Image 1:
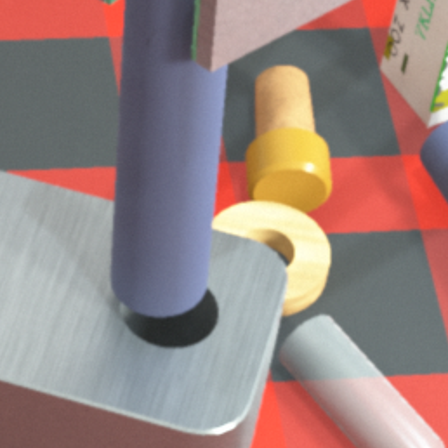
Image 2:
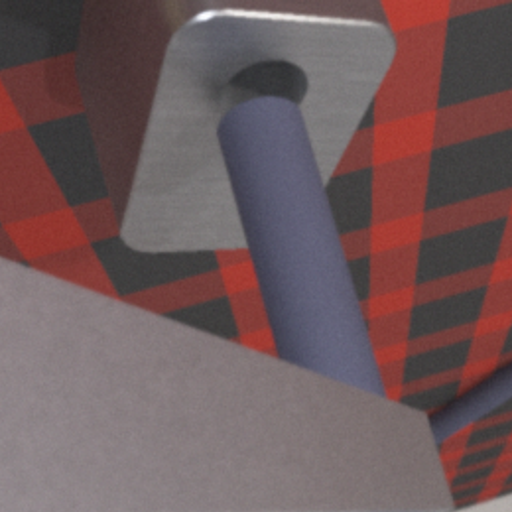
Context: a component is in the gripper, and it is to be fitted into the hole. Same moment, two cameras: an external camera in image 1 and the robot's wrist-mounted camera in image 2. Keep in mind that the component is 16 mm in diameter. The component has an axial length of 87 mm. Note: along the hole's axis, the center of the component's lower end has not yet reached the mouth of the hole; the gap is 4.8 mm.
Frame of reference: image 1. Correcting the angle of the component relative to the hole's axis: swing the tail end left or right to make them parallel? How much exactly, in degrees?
right, 4°
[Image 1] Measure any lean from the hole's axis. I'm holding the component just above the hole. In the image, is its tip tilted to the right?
Yes
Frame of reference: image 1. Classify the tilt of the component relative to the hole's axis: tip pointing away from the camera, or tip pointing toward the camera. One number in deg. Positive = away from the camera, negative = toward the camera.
-1
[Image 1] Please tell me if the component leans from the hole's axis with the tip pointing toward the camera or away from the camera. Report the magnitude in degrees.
toward, 1°
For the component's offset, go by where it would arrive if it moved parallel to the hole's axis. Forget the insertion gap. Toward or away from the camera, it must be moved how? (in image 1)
Toward the camera
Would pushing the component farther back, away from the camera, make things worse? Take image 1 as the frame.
Yes
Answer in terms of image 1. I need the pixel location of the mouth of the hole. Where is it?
[169, 309]
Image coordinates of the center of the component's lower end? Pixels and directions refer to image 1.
[158, 279]
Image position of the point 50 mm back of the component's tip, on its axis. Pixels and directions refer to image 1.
[174, 63]
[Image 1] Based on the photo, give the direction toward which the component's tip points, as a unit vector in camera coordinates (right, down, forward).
[0.00, 0.63, 0.78]
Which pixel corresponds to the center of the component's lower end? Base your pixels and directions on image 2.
[259, 125]
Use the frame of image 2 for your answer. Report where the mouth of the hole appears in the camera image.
[265, 93]
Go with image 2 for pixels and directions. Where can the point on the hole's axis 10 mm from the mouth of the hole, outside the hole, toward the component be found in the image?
[280, 138]
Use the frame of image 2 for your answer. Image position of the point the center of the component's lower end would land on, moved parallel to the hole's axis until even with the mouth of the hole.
[252, 104]
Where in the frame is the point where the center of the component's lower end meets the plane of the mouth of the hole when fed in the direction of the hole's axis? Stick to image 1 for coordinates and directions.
[155, 297]
